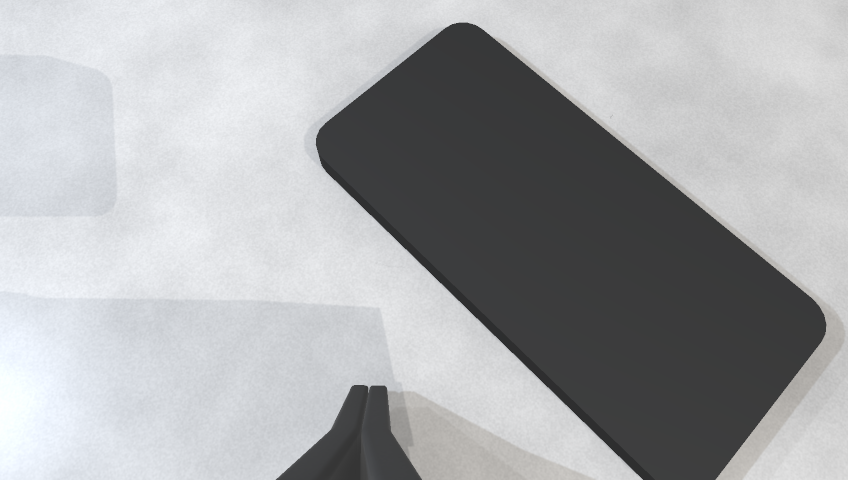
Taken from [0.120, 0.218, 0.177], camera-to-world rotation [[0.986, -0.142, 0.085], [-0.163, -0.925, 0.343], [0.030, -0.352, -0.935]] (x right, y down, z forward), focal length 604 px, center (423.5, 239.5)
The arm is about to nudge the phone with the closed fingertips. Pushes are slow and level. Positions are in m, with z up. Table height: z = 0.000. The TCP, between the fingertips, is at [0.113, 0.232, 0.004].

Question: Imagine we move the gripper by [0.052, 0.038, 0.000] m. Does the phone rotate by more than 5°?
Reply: No

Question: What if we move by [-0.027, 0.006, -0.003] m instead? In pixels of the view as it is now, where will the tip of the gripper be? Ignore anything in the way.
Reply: [269, 413]

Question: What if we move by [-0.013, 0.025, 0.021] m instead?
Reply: [298, 320]
